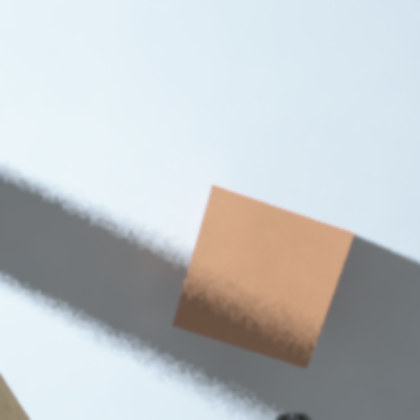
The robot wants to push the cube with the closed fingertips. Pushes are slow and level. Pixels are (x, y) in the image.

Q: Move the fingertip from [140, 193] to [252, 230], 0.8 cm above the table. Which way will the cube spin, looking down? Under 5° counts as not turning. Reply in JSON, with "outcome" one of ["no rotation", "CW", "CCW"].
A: {"outcome": "CW"}
